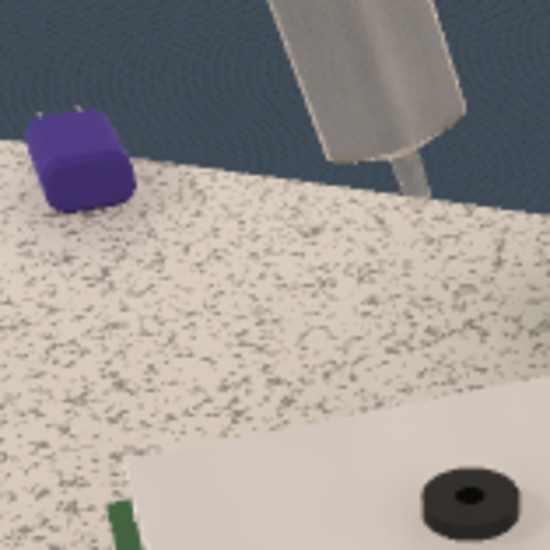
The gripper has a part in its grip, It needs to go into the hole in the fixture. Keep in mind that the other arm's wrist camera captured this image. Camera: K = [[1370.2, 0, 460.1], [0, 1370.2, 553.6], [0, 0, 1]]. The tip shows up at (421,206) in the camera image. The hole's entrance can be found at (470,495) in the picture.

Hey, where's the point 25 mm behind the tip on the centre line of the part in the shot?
(365,41)

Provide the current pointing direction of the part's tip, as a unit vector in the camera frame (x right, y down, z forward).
[0.31, 0.82, 0.49]

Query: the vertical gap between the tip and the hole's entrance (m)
0.0522 m

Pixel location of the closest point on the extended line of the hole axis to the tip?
(466,214)

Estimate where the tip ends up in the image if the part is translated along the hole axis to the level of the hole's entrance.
(431,486)

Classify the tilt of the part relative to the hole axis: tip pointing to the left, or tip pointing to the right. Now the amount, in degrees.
right, 17 deg

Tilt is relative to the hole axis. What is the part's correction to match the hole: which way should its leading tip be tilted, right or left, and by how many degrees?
Left, 17 degrees

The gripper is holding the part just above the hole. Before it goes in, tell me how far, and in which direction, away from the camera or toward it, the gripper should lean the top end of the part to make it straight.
8 degrees, toward the camera

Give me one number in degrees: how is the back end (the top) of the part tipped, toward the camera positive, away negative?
-8°

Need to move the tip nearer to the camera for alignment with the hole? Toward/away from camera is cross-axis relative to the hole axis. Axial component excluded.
yes

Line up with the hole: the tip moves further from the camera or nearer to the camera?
nearer
